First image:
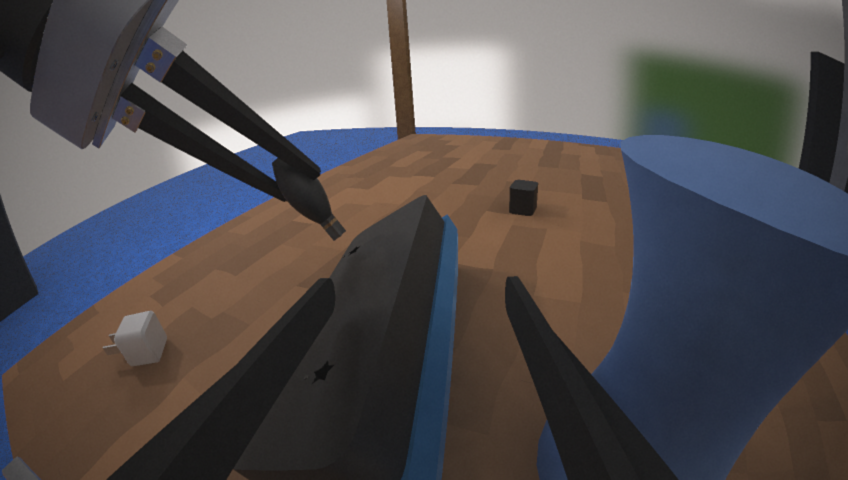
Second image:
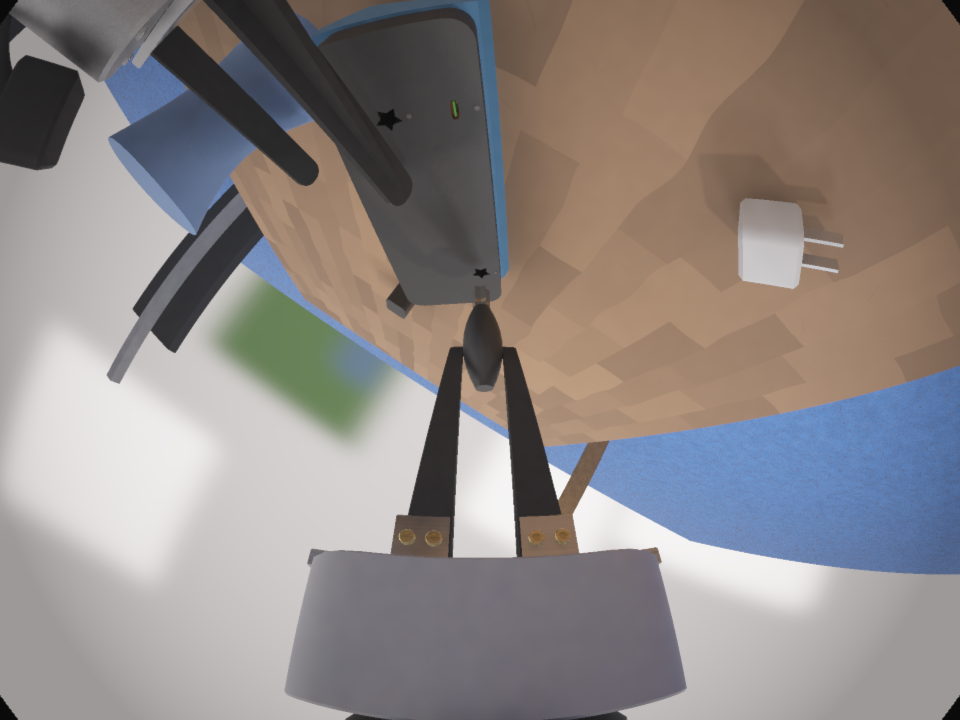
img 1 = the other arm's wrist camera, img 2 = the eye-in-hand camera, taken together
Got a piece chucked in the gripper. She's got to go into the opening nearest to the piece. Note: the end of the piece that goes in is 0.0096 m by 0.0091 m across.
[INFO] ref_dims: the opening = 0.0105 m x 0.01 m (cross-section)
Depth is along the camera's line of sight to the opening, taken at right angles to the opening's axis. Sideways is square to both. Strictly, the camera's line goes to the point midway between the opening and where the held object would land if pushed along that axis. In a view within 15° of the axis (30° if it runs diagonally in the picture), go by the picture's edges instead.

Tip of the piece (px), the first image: (339,235)
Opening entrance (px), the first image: (353,250)
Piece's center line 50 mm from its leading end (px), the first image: (287,170)
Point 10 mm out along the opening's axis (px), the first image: (343,238)
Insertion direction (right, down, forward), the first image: [0.56, 0.77, 0.31]
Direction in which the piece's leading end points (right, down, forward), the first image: [0.58, 0.76, 0.29]
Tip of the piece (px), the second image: (480,289)
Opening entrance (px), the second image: (481,273)
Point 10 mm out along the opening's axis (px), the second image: (481,287)
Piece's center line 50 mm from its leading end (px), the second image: (483,372)
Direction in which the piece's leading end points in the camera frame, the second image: [-0.03, -0.92, 0.39]
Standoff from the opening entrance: 13.0 mm
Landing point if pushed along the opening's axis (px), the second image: (480,271)
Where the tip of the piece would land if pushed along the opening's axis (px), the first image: (353,252)
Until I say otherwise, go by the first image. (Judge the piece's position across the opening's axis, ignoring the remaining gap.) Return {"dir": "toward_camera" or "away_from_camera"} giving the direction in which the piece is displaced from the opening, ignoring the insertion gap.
{"dir": "toward_camera"}
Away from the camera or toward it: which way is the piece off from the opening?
toward
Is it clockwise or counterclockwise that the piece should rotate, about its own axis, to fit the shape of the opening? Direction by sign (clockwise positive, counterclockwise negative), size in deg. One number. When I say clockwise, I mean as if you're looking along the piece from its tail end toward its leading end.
-1
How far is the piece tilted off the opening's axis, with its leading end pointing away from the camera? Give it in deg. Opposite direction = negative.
-1
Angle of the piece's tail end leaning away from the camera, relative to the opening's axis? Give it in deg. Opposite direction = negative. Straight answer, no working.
1
